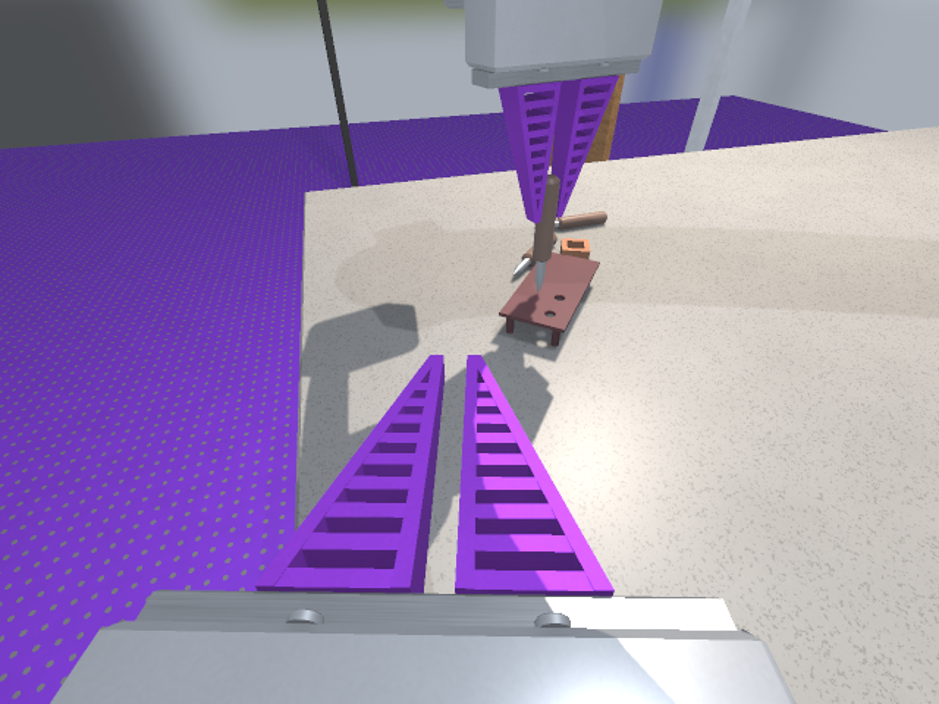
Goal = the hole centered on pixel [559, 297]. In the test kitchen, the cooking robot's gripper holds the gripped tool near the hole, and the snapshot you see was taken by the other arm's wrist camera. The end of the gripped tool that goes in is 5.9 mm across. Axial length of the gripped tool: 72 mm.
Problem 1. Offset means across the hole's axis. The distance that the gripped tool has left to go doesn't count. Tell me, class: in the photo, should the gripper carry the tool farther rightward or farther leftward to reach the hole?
It should carry it farther rightward.

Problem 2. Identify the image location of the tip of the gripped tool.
(538, 292)

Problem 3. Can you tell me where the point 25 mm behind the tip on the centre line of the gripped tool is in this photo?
(541, 256)

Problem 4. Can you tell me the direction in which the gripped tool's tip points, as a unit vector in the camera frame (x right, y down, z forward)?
[0.02, 0.76, 0.65]

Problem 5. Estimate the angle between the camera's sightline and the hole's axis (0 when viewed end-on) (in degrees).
58

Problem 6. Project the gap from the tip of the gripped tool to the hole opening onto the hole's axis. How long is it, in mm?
1.0 mm

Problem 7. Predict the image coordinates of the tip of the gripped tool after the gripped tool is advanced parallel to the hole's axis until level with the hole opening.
(538, 293)

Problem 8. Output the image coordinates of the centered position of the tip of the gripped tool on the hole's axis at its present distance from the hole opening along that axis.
(559, 296)

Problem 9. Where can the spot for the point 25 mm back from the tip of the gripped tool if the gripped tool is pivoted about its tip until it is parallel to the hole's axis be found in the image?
(542, 256)
